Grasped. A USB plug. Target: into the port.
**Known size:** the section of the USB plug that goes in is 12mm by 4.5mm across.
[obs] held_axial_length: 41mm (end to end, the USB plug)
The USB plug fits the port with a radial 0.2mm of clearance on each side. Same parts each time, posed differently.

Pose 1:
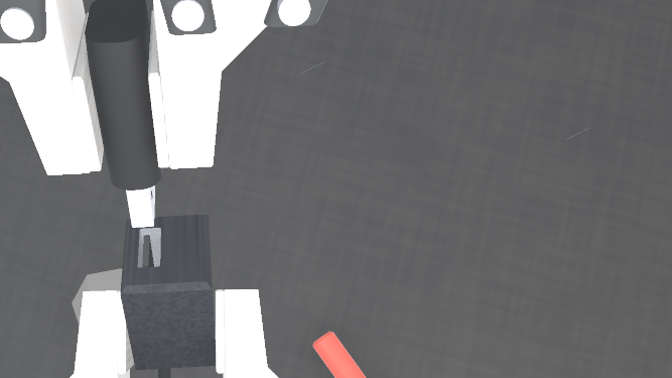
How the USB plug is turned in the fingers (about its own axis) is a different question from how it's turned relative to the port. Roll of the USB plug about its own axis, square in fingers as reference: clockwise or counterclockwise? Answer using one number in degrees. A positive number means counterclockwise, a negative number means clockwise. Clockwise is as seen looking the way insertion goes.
0
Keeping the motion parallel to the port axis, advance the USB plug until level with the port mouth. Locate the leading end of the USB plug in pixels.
(149, 247)
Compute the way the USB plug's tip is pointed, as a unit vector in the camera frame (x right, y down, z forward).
[0.03, 0.71, 0.70]

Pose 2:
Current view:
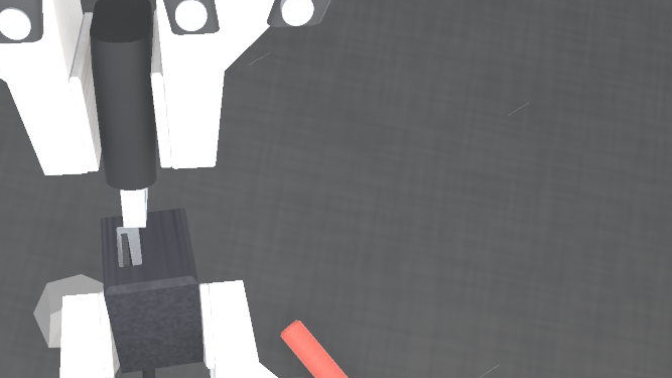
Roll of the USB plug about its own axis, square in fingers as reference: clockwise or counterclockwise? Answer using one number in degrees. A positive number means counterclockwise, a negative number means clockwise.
0
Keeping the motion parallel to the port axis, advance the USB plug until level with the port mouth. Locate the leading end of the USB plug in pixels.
(140, 236)
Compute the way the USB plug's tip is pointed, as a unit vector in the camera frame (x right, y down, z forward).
[-0.03, 0.71, 0.70]

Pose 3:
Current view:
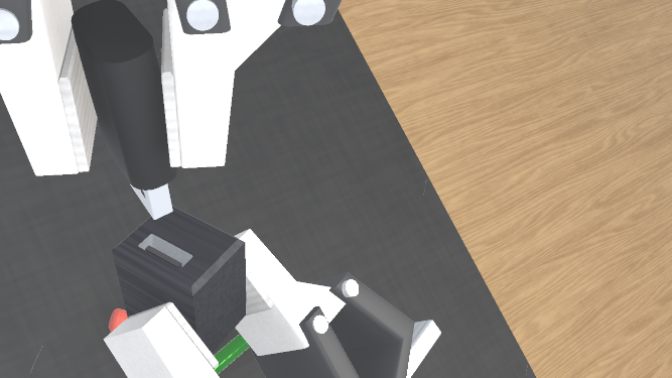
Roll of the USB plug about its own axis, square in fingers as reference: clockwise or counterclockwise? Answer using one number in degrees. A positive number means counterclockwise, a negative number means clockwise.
27
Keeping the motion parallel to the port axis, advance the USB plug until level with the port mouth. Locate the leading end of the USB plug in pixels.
(158, 241)
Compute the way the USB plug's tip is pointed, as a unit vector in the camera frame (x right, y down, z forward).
[0.07, 0.59, 0.81]

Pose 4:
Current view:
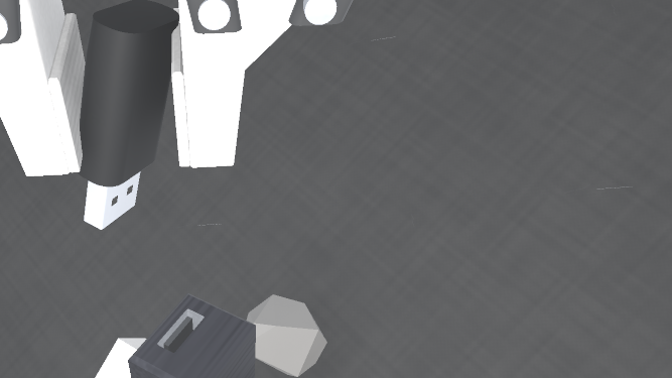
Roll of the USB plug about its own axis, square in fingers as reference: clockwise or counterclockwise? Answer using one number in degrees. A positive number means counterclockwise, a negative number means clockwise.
-31
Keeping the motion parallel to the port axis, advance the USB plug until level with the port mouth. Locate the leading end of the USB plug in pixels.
(127, 306)
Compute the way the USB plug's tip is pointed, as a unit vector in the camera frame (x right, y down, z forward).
[-0.21, 0.76, 0.61]

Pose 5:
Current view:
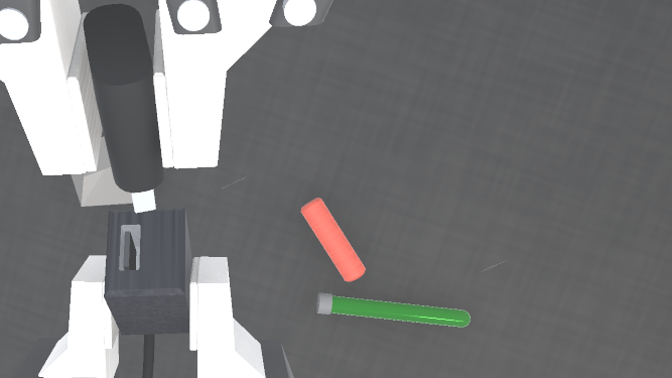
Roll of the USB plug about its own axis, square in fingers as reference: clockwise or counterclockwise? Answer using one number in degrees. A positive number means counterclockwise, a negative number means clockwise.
10
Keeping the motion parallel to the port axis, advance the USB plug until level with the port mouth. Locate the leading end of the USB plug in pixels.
(152, 236)
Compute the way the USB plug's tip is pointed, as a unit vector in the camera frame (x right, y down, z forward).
[-0.01, 0.47, 0.88]
